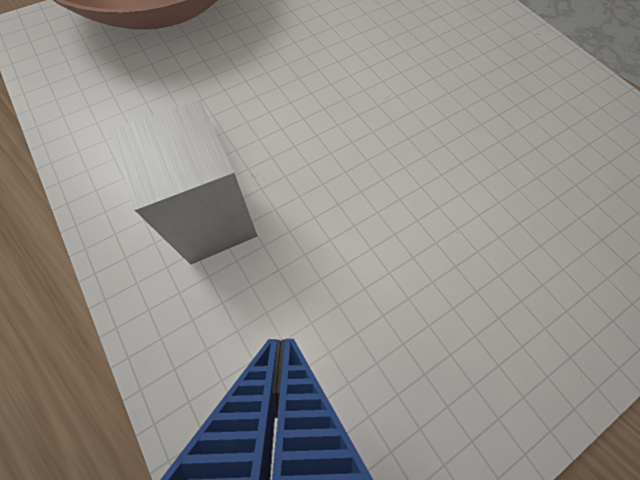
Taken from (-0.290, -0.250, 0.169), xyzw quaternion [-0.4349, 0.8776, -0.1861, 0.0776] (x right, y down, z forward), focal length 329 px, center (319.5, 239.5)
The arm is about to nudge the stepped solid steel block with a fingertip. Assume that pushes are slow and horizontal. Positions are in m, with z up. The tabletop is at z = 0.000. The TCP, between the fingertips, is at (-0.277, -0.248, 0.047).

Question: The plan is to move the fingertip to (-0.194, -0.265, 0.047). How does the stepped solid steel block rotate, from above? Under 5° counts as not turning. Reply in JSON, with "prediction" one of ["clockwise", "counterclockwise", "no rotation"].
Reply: {"prediction": "counterclockwise"}

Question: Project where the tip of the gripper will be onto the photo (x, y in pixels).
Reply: (205, 170)

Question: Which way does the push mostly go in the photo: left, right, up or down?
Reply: up

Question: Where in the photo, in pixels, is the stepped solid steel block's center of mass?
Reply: (191, 180)
